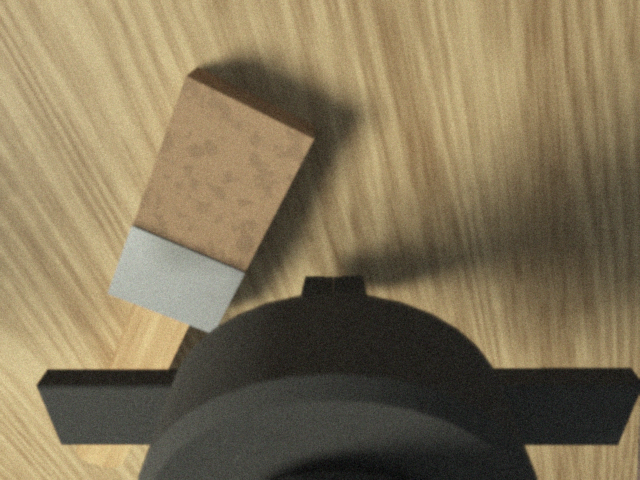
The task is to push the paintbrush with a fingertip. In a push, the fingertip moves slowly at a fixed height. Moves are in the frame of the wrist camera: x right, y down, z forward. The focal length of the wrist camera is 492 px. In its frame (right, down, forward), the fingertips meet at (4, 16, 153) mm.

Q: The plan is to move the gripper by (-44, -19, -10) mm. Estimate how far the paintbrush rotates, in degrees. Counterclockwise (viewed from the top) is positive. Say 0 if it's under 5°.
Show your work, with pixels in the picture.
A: The push goes from (333, 292) to (182, 231).
In the picture, it goes mostly left.
The center of mass is at (170, 294).
The push's line passes above the center of mass.
Pushing left, above the center of mass, turns it counterclockwise.
Answer: 21
